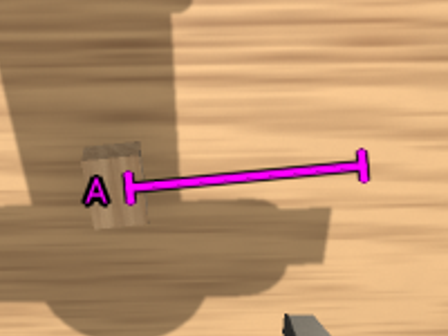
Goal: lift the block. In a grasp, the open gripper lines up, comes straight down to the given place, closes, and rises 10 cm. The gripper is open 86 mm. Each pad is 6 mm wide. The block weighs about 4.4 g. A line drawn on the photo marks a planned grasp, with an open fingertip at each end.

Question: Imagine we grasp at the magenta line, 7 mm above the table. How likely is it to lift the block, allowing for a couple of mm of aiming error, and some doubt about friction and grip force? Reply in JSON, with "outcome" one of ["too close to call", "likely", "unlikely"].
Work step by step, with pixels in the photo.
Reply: Open fingertips: (129, 188) and (362, 165)
Way in: a finger hits the block at (129, 201).
Answer: {"outcome": "unlikely"}
